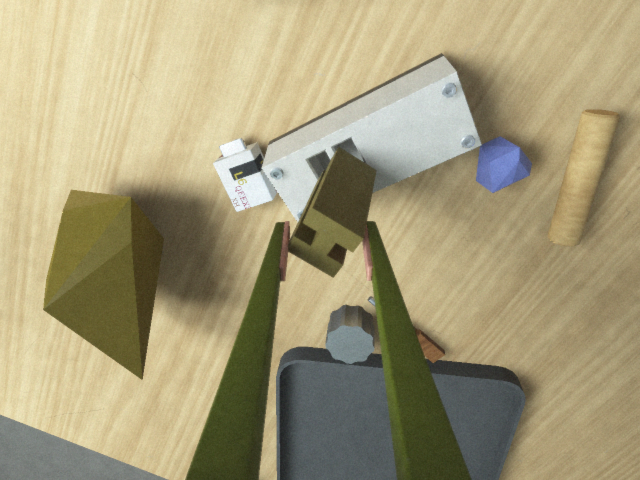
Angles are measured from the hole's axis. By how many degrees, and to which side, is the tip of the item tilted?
9° to the right
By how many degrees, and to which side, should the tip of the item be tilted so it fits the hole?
9° to the left
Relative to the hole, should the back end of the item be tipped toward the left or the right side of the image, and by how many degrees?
Toward the right side, 9 degrees
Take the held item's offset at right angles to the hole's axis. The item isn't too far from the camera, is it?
Yes, it is.
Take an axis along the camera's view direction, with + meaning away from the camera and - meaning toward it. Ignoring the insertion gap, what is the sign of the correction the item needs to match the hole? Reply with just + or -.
-
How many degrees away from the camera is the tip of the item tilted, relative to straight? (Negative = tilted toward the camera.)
5°
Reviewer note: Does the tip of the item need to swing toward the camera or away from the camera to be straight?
The tip needs to swing 5° toward the camera.
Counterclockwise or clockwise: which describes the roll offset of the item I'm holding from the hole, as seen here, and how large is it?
Counterclockwise, 33°.
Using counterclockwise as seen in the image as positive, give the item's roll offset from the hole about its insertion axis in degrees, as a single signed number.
33
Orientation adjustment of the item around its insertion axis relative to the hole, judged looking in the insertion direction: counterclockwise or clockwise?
clockwise
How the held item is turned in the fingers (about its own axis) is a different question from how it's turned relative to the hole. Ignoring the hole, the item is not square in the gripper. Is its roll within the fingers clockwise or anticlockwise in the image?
Clockwise
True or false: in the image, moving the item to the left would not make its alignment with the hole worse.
True
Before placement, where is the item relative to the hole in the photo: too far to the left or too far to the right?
It's too far to the right.
